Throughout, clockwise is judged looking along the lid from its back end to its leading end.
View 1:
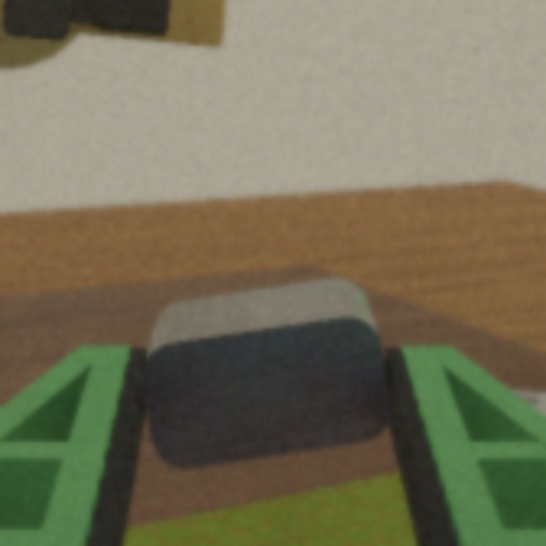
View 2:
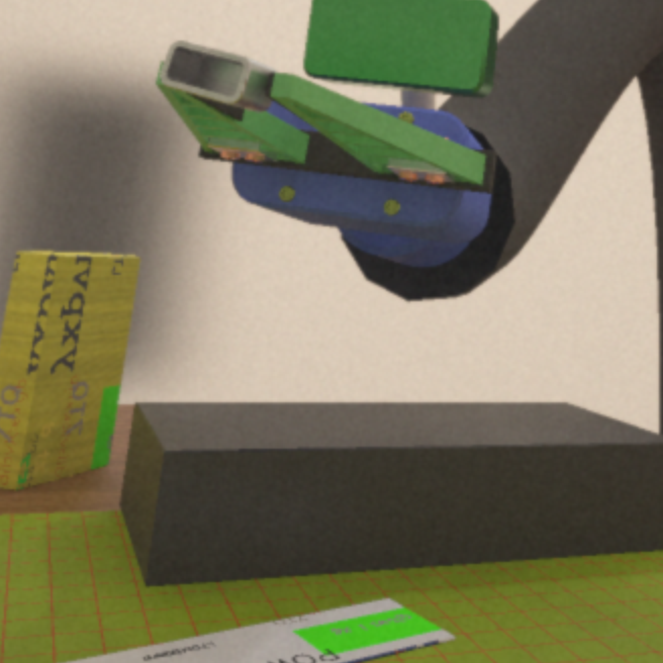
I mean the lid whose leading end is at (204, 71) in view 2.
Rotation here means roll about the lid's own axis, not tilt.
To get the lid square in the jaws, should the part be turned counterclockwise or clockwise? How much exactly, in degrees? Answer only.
9° clockwise
